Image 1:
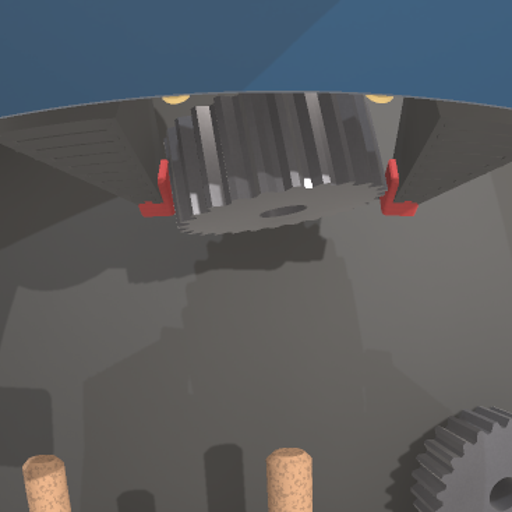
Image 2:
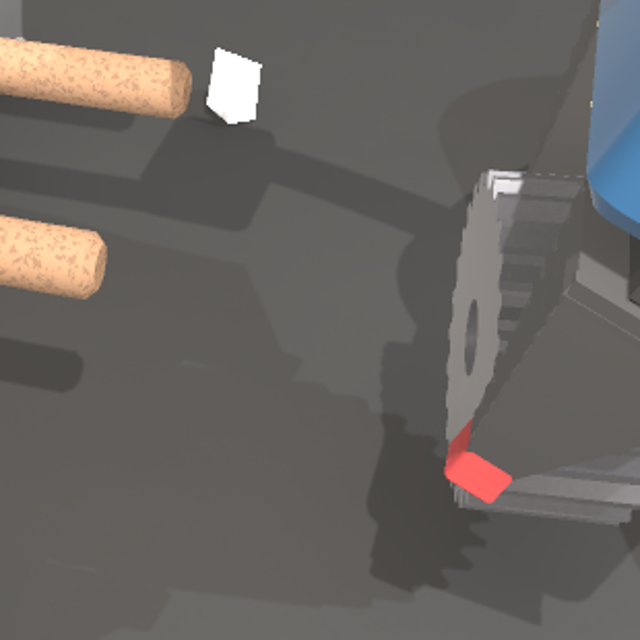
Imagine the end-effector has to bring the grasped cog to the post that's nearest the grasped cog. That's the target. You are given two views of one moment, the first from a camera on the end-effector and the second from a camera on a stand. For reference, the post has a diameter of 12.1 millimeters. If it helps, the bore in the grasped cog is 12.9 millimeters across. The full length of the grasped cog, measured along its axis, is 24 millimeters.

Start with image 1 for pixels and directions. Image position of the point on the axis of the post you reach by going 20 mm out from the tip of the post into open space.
[285, 377]
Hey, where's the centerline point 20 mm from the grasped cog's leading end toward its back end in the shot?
[269, 139]
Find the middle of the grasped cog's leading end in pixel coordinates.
[283, 211]
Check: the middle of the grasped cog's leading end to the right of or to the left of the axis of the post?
Right
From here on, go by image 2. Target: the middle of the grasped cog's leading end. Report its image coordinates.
[471, 337]
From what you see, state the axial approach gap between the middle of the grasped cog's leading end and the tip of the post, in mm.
62.6 mm
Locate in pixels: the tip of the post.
[100, 267]
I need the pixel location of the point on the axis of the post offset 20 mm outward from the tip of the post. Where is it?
[213, 287]
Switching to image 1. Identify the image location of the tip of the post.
[288, 452]
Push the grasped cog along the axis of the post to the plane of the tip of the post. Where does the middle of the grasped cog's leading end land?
[292, 451]
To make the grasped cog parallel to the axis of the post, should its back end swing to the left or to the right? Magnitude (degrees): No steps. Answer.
Right, 8°
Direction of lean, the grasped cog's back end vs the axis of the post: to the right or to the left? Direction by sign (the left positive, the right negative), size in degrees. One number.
+8
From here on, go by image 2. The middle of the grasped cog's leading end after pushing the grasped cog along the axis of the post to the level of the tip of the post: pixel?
[98, 271]
